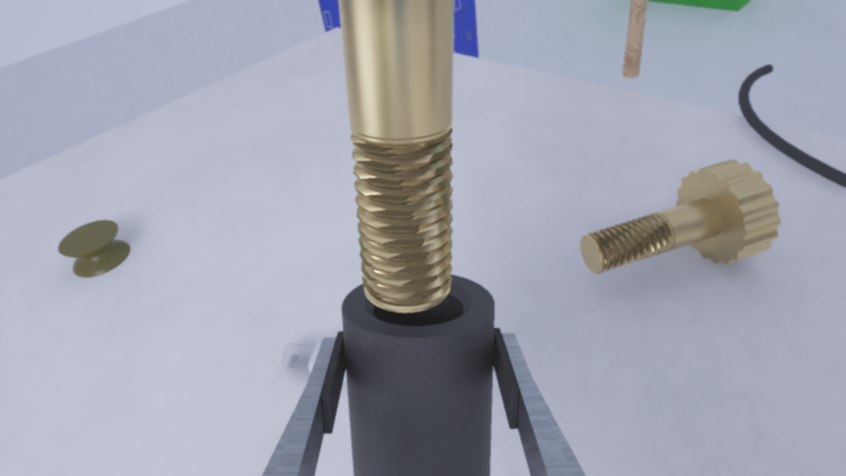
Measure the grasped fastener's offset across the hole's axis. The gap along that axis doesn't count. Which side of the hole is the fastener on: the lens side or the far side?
the lens side

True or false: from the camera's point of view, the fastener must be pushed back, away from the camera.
True

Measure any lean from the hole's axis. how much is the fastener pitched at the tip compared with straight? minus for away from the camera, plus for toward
-10°

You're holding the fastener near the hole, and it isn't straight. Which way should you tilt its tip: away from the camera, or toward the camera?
toward

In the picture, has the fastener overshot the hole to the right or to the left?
It has overshot to the left.
